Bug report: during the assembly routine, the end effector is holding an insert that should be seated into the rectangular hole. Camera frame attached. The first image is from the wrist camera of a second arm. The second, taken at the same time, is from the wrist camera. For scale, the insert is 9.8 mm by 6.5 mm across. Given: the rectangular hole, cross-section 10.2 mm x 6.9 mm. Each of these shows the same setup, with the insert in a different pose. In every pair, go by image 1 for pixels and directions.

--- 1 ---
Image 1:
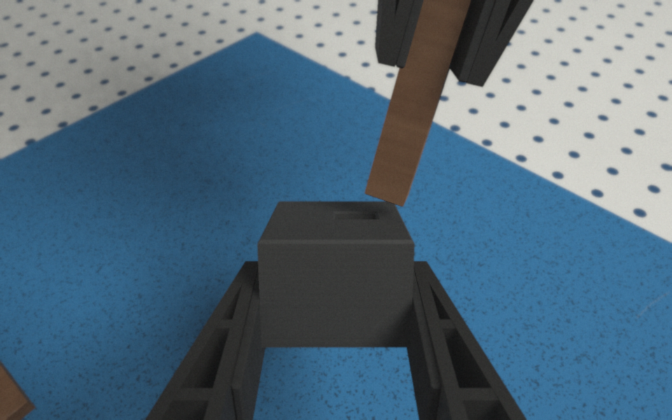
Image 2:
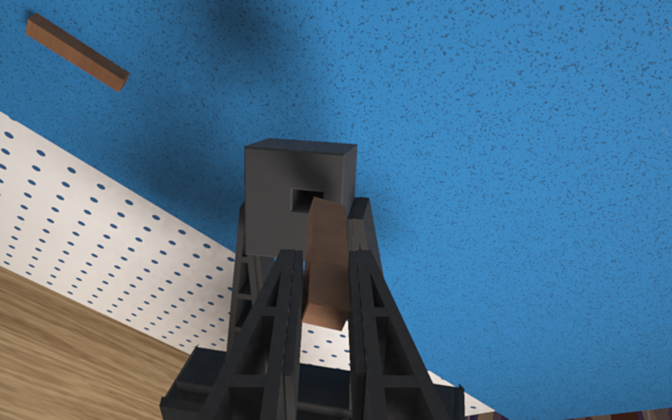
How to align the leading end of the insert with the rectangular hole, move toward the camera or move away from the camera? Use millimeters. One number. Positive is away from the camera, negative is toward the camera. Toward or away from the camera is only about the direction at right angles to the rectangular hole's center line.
0
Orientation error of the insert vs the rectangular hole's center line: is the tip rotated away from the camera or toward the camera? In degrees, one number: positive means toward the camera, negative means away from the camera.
-15
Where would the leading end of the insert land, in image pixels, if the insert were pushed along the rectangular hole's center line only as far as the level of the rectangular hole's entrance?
[385, 215]
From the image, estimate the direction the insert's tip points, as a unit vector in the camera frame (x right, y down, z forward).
[-0.21, 0.85, 0.49]
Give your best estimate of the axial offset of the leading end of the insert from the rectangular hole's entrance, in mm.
5

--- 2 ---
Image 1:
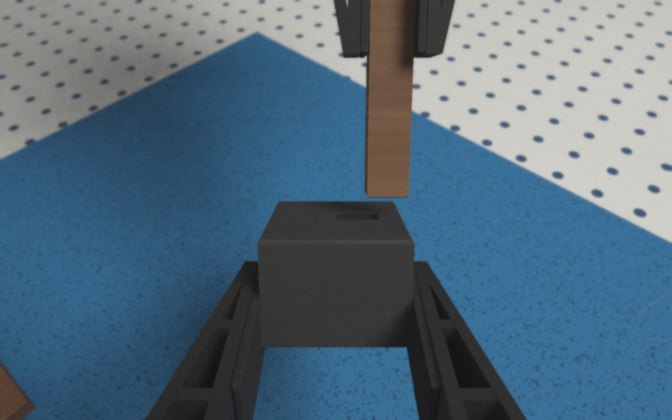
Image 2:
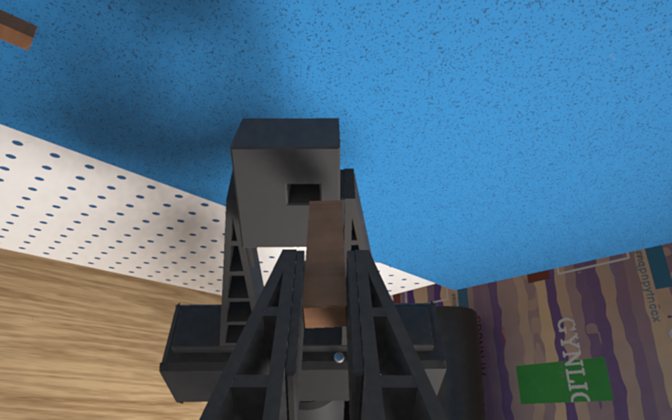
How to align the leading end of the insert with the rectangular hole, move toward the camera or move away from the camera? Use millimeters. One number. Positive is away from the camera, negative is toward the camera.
2
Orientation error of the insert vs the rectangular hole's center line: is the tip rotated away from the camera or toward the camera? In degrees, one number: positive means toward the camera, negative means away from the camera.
0
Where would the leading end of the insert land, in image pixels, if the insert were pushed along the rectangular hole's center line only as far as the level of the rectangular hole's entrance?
[385, 217]
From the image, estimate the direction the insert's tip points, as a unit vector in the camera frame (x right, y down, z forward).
[0.00, 0.97, 0.25]
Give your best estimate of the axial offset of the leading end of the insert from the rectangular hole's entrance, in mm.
6

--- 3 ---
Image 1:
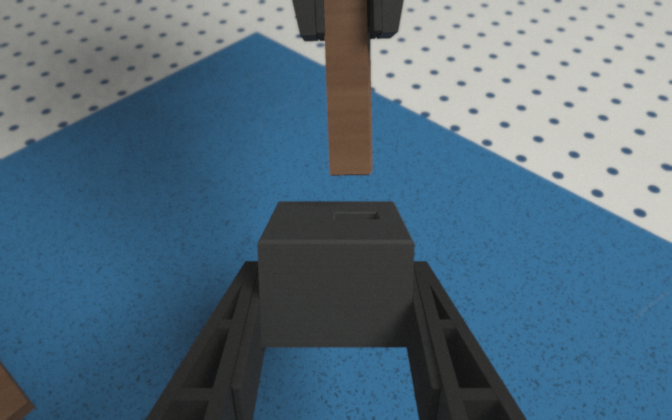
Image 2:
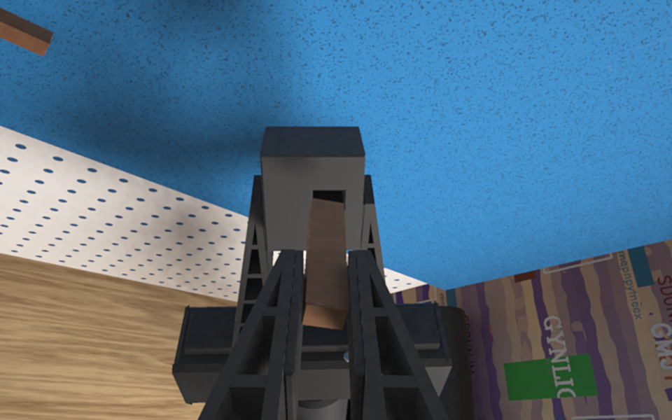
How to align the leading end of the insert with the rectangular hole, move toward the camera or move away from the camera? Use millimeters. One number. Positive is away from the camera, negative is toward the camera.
-2
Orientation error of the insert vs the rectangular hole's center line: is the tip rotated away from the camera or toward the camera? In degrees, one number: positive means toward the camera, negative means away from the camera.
0
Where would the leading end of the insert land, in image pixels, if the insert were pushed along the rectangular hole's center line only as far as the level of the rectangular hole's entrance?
[351, 212]
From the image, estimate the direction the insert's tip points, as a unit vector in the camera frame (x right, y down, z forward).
[0.03, 0.97, 0.25]
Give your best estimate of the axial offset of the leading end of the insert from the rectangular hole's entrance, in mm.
10

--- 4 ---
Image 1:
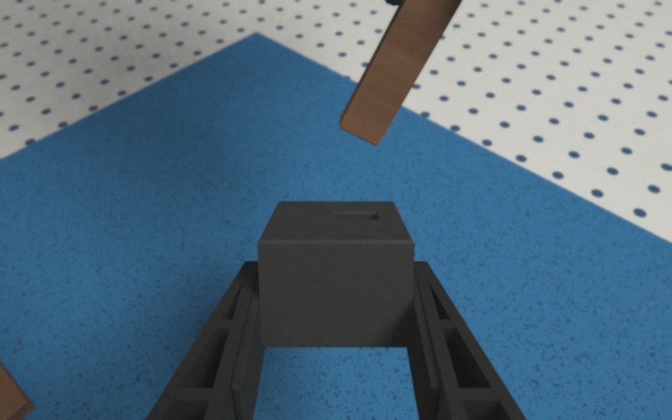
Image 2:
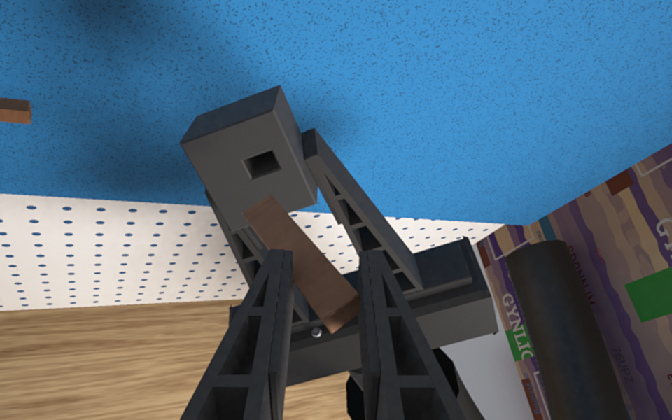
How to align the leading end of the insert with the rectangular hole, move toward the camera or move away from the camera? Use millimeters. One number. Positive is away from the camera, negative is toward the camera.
5
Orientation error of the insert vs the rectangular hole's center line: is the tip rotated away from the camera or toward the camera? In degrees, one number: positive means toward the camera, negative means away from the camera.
-14
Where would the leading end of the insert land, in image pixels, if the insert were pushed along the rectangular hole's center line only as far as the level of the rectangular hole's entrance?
[356, 220]
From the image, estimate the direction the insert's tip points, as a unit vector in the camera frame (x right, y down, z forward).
[-0.45, 0.78, 0.44]
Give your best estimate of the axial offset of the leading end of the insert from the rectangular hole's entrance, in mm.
21
